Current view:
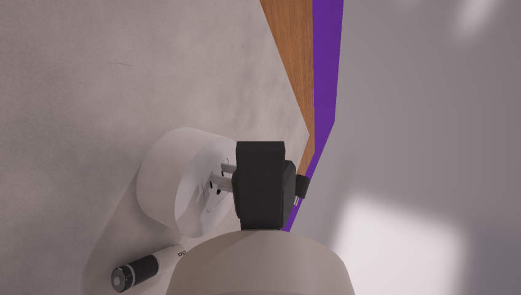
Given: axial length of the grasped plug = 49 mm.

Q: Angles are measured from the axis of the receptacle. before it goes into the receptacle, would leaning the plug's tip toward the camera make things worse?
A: yes
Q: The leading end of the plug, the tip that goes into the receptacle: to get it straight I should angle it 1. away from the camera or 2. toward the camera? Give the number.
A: 1
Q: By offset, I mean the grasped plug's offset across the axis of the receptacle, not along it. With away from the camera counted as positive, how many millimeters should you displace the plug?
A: 11.0 mm
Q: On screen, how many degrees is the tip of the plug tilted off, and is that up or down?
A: 5.4°, down
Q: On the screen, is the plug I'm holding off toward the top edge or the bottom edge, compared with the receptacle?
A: top
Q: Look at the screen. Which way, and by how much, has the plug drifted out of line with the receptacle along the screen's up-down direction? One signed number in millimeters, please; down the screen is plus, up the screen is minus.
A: -3.9 mm
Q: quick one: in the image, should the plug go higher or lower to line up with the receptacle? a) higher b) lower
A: b
